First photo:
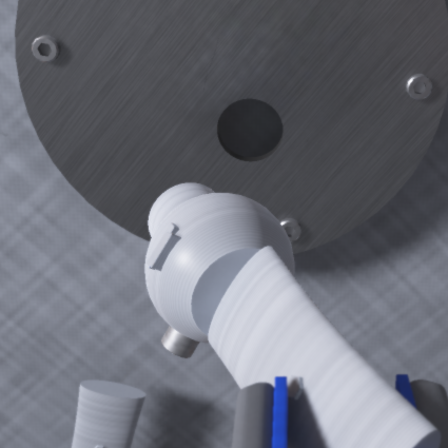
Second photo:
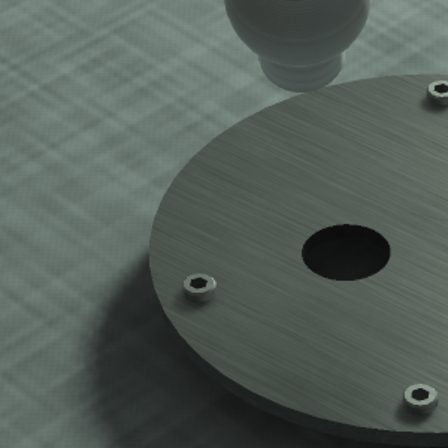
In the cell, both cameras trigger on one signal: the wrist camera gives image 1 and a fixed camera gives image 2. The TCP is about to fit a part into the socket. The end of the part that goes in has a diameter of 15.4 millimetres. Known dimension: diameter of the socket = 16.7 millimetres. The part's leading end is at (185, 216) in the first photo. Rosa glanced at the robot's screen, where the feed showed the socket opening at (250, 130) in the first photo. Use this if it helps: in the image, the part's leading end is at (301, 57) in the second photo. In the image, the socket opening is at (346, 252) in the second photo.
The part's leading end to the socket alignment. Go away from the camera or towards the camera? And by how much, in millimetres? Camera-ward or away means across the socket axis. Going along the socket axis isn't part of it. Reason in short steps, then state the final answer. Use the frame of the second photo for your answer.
The second photo: leading end at (301, 57), socket at (346, 252)
The first photo: leading end at (185, 216), socket at (250, 130)
Let g be the gap along the axis, d the offset away from the second photo's camera, and s the offset to the right in the second photo
s ≈ -6.9 mm
In the second photo it looks 35.1 mm out along the axis: 0.77 g + 0.63 d + 0.01 s = 35.1
In the first photo it looks -9.5 mm across the axis (right is positive): -0.98 d - 0.19 s = -9.5
Solving: g = 36.6 mm, d = 11.0 mm
Answer: towards, 11.0 mm
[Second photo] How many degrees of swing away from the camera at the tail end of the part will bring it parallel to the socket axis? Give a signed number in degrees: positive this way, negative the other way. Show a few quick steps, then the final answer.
If it were straight, the part would be seen about 55° from end-on
It's seen about 31° from end-on
Its tail end leans 55 - 31 = 24° towards the camera, so its leading end points away from the camera
Answer: 24
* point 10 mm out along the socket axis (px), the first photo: (247, 143)
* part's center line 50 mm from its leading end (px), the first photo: (285, 357)
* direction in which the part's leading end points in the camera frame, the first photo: [-0.44, -0.29, 0.85]
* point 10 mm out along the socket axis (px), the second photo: (345, 210)
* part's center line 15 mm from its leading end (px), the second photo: (299, 13)
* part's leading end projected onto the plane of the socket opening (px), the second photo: (308, 216)
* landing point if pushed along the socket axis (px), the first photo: (206, 156)
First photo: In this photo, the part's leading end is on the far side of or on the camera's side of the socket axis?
far side
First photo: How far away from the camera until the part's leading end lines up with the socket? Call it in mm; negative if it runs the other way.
-9.7
